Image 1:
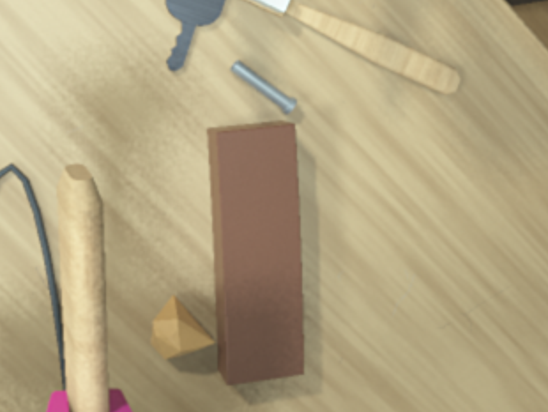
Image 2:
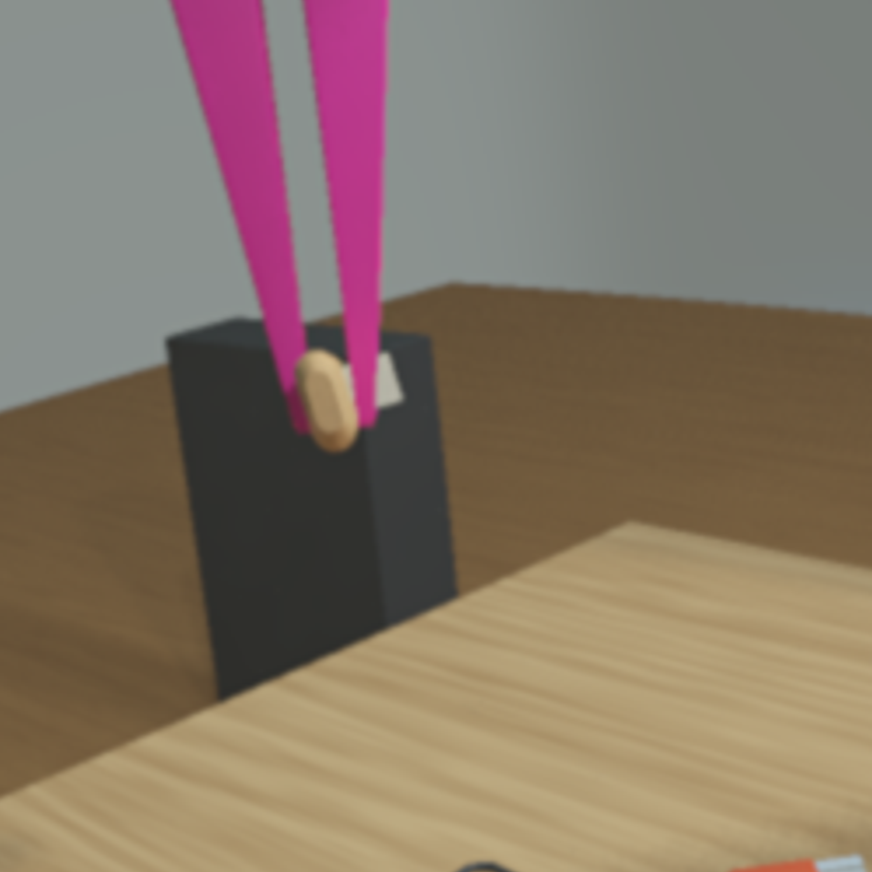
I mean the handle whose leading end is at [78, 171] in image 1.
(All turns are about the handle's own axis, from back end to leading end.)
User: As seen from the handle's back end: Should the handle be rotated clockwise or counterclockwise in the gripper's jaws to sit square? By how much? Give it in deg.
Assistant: 10.8 degrees counterclockwise
